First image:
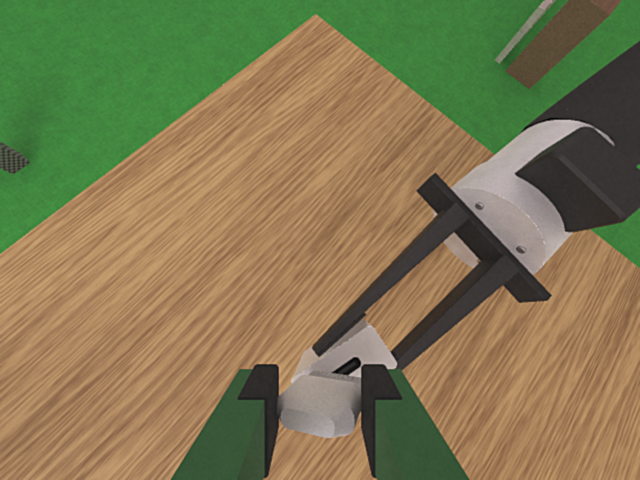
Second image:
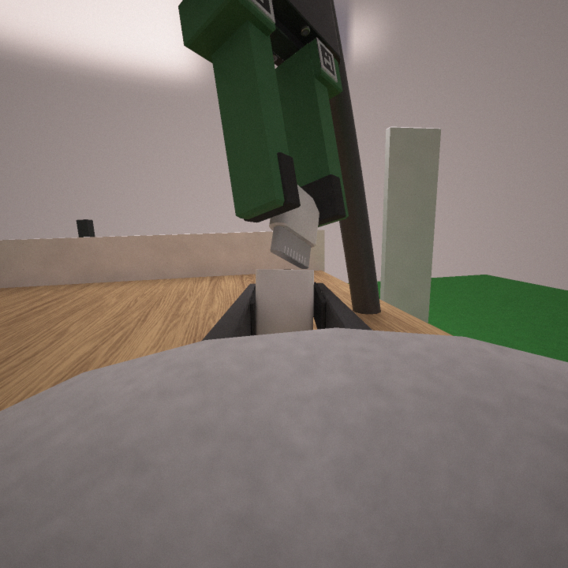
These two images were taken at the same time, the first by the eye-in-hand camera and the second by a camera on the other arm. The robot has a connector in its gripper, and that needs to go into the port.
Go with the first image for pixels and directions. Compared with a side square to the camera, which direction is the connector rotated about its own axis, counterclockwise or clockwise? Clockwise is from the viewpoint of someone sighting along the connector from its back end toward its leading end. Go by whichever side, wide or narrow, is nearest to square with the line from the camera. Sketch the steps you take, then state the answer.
Across its leading end, its midline runs from (310, 375) to (365, 383)
Square to the camera, that would run from (315, 359) to (360, 400)
So it's rolled about 35° counterclockwise
Answer: Counterclockwise

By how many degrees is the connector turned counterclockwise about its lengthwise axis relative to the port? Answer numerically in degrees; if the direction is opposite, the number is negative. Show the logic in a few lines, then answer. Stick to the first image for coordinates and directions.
Across its leading end, its midline runs from (310, 375) to (365, 383)
Matched to the port, that would run from (315, 392) to (360, 365)
So it's rolled about 35° clockwise
Answer: -35

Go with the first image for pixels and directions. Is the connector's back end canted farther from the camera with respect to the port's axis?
Yes

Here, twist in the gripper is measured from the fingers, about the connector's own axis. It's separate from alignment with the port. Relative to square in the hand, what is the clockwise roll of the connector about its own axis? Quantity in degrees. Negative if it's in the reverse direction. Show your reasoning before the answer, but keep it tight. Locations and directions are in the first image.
Across its leading end, its midline runs from (310, 375) to (365, 383)
Square in the fingers, that would run from (310, 375) to (365, 383)
So it's rolled about 0°
Answer: 0

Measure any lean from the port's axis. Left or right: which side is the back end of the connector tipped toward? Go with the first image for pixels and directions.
Left

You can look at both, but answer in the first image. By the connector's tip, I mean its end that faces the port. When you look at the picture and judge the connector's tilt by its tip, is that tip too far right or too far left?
The tip is too far right.

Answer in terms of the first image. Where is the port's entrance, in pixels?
(336, 376)

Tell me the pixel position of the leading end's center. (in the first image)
(337, 379)

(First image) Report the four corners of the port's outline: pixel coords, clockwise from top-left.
(310, 387), (356, 354), (363, 364), (316, 397)

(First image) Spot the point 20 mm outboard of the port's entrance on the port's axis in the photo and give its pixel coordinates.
(338, 391)

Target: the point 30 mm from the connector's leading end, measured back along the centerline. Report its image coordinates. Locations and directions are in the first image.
(313, 413)

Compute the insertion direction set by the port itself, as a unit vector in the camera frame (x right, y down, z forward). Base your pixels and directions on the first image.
[0.04, 0.18, 0.98]

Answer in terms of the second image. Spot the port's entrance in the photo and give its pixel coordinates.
(290, 269)

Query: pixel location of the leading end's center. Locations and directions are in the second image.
(290, 260)

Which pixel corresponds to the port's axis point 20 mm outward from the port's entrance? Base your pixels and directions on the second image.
(291, 226)

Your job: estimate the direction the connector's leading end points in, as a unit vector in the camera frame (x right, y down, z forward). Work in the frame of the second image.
[-0.13, 0.96, -0.26]

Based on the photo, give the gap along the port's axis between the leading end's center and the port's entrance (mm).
4.4 mm

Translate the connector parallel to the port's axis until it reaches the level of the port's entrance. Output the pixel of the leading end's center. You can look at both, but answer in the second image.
(290, 269)

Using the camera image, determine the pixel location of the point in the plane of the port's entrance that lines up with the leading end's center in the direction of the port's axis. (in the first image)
(337, 376)

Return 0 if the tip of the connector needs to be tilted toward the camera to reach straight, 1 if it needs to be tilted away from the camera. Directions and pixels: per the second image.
1

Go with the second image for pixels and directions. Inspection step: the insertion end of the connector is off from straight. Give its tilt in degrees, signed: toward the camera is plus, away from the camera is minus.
18°

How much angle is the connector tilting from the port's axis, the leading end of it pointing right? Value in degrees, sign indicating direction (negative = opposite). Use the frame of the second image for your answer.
-7

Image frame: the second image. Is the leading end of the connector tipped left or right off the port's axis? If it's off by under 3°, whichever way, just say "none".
Left
